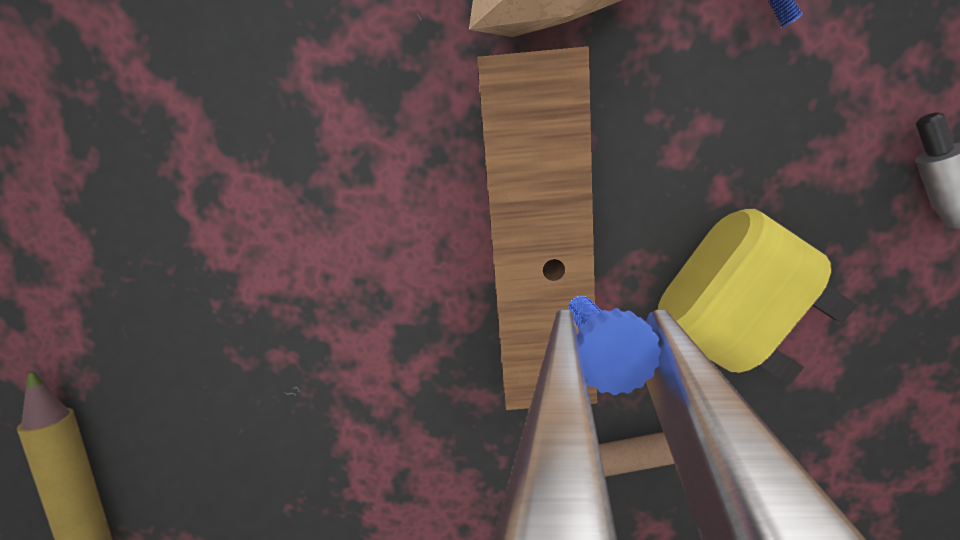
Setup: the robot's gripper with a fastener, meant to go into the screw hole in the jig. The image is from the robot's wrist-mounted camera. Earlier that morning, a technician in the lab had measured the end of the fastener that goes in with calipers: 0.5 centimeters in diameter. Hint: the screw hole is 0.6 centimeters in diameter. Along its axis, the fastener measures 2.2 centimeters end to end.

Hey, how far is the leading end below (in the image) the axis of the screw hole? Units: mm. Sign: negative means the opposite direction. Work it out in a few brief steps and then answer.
Leading end at (580, 308), screw hole at (553, 270)
Gap along the axis ≈ 36.2 mm
Pushed straight in, it lands at (551, 262)
Its miss has a component of 7.2 px up in the image
Scale that way ≈ 3.65 px/mm
Offset = 7.2 / 3.65 = 2.0 mm
=> -2.0

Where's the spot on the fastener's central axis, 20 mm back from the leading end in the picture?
(615, 351)

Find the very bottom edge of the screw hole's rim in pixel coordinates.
(553, 280)

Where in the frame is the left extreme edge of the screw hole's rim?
(542, 270)

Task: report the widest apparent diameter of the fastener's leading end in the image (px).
26 px

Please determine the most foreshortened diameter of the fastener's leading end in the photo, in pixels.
24 px

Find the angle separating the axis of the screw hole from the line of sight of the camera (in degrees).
17 degrees

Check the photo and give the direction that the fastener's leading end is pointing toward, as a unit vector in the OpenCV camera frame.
[-0.03, -0.23, 0.97]

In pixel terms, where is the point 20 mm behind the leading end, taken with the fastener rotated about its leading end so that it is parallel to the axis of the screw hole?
(610, 353)
